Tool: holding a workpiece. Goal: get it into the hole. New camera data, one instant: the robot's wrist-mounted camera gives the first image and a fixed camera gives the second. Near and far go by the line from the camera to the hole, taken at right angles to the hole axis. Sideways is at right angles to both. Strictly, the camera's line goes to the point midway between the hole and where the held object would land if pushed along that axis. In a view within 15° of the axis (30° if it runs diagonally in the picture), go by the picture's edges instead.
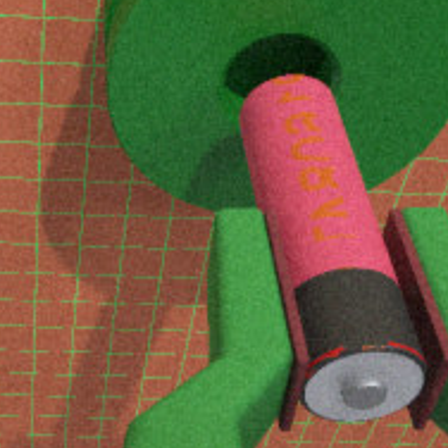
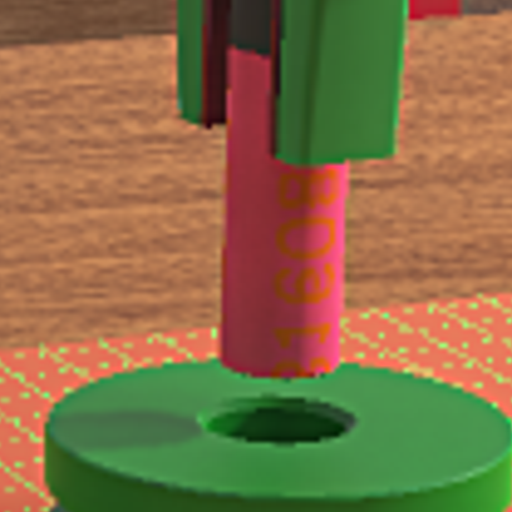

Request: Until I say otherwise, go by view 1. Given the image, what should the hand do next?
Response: It's lined up and straight, so guide it straight in.
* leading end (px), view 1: x=286, y=113
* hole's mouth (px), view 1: x=279, y=86
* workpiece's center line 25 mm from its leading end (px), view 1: x=319, y=229
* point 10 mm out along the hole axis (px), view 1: x=290, y=126
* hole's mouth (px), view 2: x=276, y=419
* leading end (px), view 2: x=278, y=363
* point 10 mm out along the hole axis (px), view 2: x=279, y=338
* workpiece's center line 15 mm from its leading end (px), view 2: x=283, y=241
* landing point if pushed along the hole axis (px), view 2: x=276, y=419
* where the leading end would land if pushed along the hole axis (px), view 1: x=279, y=86

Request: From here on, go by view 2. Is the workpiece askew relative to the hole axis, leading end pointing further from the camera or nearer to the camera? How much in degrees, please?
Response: 0 degrees
